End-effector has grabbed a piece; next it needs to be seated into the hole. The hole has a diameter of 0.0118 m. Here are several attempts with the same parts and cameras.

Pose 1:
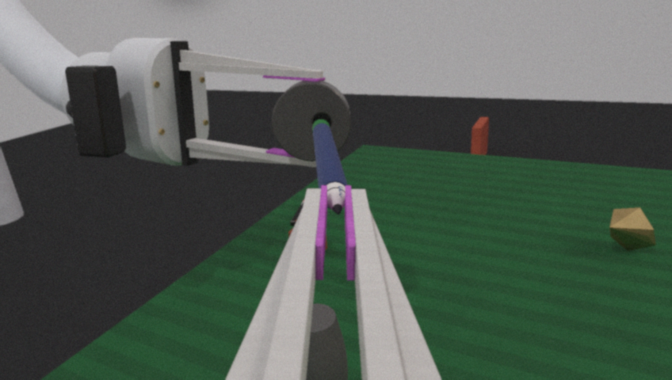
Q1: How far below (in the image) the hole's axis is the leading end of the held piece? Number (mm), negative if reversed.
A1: 0

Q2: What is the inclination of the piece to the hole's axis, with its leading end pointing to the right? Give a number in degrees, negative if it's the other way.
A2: -4.2

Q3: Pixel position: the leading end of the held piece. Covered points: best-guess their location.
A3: (320,127)

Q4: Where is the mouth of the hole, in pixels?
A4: (321,123)

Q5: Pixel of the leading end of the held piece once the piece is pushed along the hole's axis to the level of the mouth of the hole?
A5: (321,123)

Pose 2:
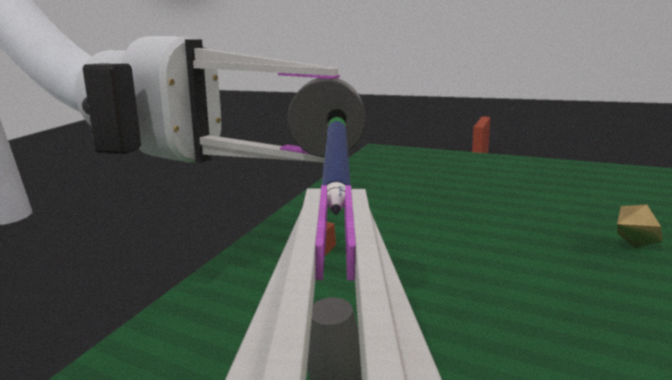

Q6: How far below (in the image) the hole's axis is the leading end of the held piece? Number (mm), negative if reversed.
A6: 0

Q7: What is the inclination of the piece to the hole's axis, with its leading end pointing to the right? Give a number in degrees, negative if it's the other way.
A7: 0.0

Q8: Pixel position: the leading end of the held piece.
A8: (336,125)

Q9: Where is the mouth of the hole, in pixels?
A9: (336,120)

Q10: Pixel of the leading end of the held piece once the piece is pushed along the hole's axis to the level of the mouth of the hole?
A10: (336,120)

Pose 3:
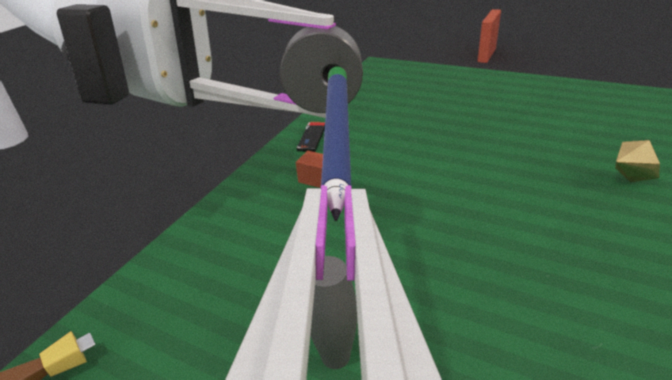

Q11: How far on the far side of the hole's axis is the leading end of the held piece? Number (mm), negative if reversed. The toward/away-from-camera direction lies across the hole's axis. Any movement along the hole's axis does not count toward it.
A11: -4

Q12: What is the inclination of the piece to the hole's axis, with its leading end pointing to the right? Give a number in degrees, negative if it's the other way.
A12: 0.0

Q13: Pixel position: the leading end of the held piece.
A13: (337,75)

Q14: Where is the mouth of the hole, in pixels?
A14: (332,75)

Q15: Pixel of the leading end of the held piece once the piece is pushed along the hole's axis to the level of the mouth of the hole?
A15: (337,68)

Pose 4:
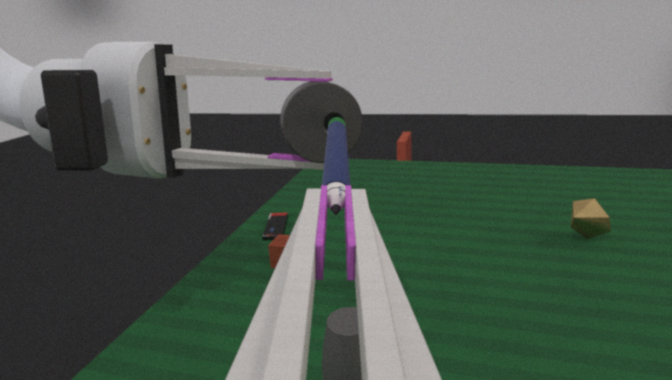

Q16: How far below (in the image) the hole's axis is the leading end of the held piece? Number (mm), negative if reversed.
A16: 0

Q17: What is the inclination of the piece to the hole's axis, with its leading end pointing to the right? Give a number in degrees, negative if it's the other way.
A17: 10.2

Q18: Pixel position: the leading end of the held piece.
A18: (336,125)

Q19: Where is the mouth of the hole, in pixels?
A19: (334,123)

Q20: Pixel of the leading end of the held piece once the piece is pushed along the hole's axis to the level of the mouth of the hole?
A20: (334,123)

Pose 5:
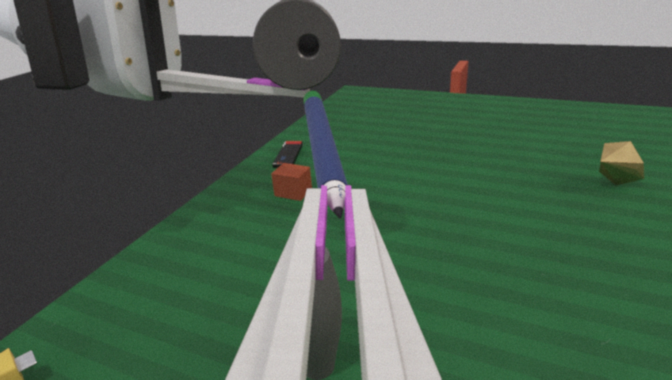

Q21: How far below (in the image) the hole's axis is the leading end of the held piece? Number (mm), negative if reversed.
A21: 28

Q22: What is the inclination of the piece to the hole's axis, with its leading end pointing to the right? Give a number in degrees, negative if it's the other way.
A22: -3.3

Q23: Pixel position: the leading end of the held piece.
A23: (312,99)

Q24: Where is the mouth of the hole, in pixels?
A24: (308,46)

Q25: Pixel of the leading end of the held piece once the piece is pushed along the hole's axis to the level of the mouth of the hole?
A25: (312,97)

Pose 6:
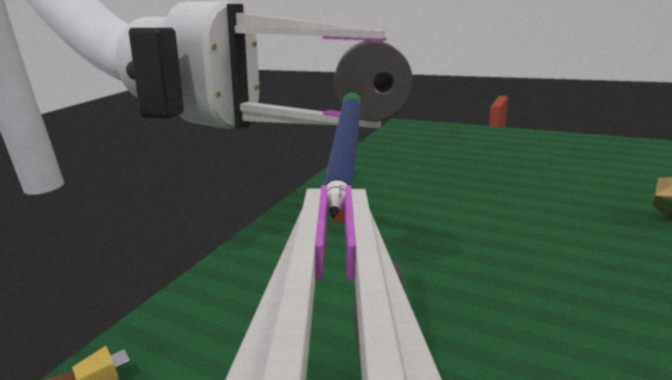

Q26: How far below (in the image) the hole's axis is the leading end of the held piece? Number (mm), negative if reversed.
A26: 6

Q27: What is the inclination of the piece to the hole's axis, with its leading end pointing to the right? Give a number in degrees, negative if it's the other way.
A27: 2.5

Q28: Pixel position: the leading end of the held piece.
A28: (352,100)

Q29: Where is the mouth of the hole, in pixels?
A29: (383,83)

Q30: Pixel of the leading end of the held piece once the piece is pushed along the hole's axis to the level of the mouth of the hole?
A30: (352,93)

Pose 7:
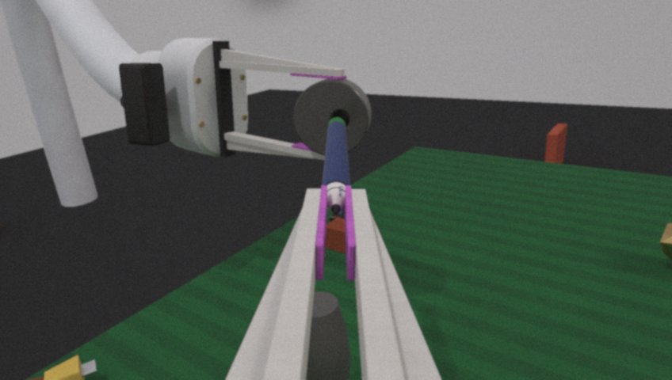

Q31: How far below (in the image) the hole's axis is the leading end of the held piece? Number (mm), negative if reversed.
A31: -1

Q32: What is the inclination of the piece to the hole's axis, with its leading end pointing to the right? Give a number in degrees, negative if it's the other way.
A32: -9.1

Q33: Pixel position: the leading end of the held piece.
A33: (336,125)

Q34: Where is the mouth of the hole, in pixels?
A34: (340,120)

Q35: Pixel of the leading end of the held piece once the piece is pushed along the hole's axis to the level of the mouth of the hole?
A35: (343,118)

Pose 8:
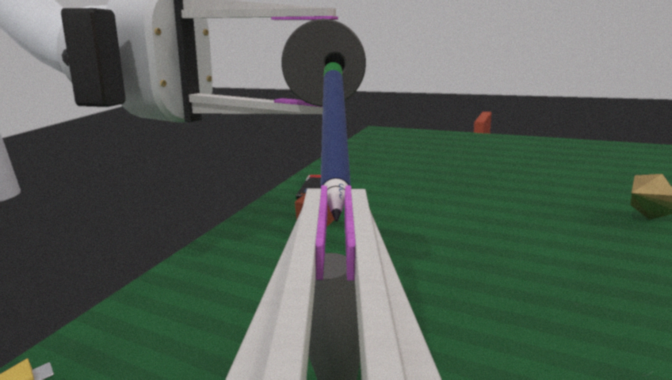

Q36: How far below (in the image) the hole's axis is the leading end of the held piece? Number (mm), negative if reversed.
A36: 3

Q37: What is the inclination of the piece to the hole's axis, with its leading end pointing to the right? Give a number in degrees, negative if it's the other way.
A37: -1.0

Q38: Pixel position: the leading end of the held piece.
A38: (333,70)

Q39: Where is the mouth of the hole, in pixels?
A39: (334,64)

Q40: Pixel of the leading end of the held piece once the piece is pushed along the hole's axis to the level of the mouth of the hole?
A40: (333,69)
